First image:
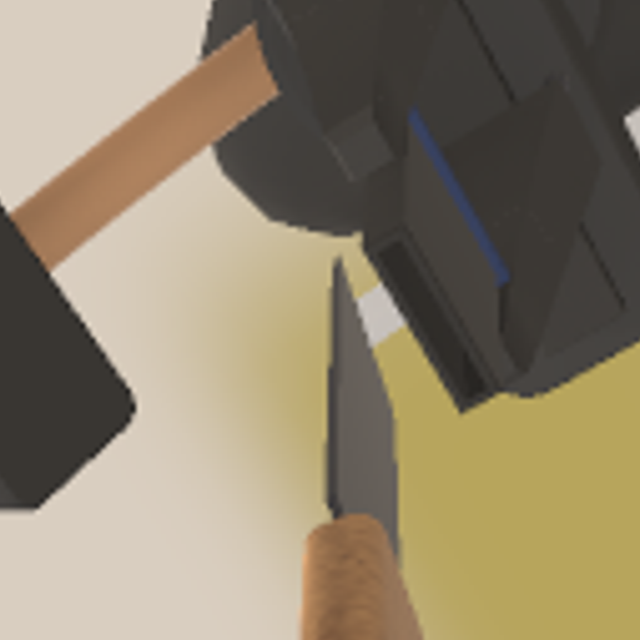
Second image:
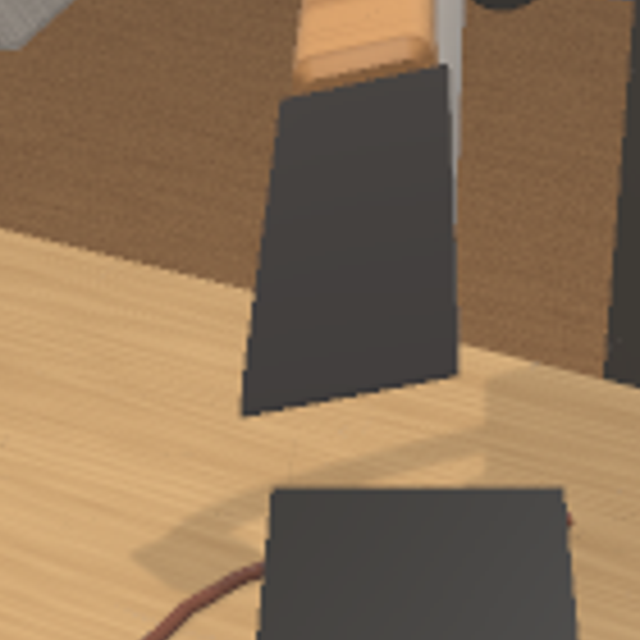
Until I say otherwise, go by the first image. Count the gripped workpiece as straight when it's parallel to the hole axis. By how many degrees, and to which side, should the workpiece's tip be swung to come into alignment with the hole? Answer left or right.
1.6 degrees, right
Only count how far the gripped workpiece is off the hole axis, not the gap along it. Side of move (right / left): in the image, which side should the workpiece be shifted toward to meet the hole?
Right
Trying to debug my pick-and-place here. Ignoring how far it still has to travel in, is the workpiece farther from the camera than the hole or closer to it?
Closer
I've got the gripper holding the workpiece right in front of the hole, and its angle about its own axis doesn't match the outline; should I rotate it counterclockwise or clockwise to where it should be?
Rotate it 12.3° counterclockwise.
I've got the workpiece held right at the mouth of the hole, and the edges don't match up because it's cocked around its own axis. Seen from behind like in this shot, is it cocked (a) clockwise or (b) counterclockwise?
a
